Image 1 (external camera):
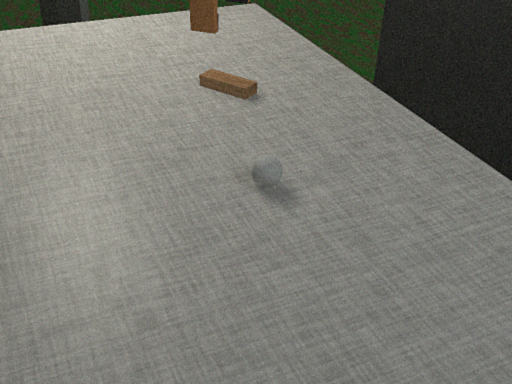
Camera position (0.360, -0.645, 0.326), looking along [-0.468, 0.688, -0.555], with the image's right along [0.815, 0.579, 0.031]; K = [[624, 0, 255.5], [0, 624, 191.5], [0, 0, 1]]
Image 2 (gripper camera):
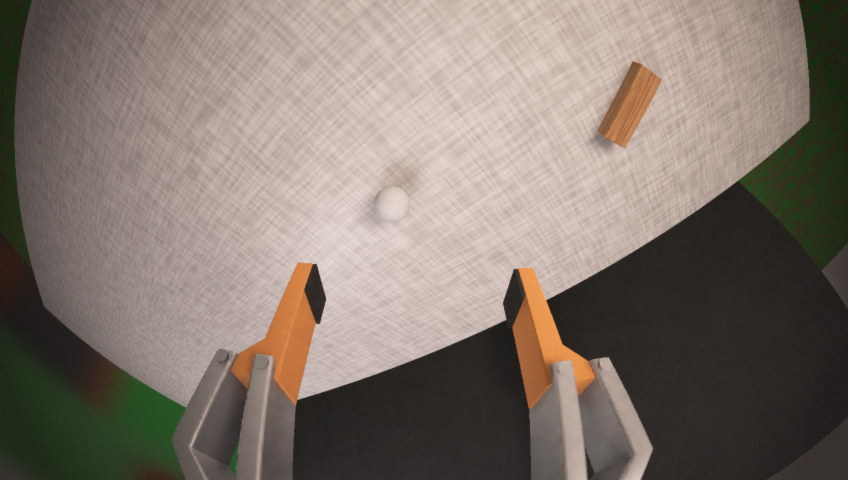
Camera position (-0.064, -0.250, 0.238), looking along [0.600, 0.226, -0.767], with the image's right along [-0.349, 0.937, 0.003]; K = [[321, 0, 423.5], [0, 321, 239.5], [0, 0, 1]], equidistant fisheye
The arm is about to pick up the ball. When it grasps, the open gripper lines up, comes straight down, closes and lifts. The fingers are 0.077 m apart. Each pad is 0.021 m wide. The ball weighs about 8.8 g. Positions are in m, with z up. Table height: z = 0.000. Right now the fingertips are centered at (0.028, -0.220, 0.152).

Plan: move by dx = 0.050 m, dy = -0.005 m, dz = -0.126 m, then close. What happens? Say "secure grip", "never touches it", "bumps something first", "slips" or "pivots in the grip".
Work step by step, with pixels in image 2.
Open fingertips: (343, 203) and (439, 205)
Their height above the table: 0.025 m
Way in: clear.
The fingers overlap it by 0.005 m from their tips.
They meet a corner or a slope.
That's too steep for friction to hold.
Answer: slips
